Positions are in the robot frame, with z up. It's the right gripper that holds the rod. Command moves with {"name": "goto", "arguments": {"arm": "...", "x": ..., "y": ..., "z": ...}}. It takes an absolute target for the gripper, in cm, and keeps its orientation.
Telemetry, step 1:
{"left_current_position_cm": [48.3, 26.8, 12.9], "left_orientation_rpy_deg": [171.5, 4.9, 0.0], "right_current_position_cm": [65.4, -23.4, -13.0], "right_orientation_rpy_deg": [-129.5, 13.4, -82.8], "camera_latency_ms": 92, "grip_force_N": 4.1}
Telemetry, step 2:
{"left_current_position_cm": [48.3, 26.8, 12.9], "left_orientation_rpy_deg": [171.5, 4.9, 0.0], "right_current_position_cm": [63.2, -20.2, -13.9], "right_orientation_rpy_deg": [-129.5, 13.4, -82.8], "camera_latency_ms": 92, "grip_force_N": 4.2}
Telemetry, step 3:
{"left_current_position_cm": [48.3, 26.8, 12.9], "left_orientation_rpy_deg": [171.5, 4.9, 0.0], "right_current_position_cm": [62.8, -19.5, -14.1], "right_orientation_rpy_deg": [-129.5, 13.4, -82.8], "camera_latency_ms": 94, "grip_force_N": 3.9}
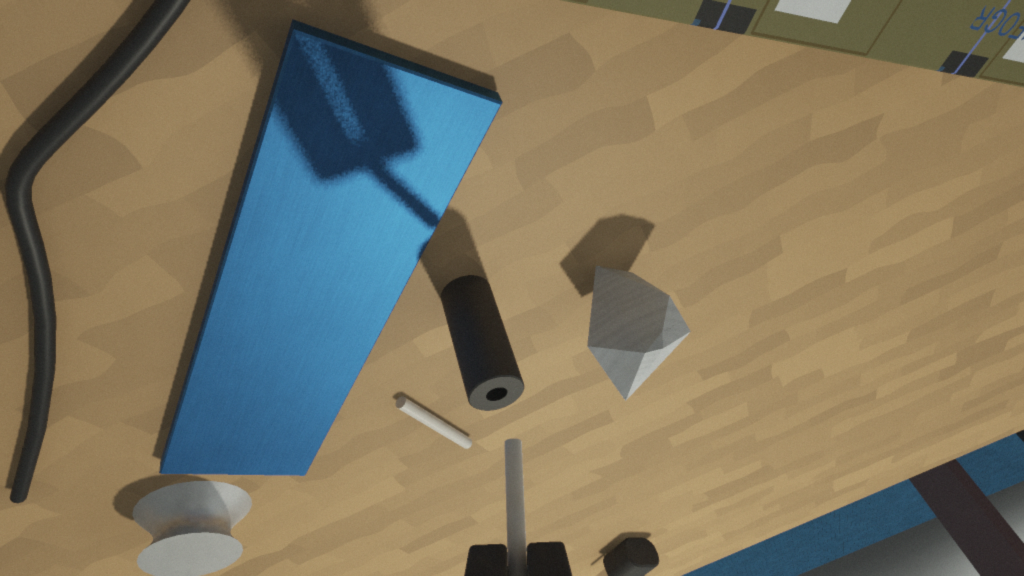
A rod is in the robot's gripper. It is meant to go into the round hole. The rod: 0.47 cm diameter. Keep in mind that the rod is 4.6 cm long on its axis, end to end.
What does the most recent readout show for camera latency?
94 ms

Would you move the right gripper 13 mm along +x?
{"name": "goto", "arguments": {"arm": "right", "x": 64.1, "y": -19.5, "z": -14.1}}
